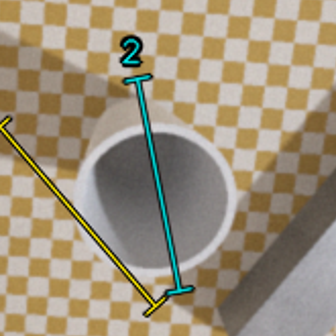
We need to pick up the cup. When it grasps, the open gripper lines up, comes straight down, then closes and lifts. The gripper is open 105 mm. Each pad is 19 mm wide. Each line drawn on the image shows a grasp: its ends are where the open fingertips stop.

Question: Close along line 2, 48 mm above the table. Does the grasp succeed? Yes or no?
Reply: Yes
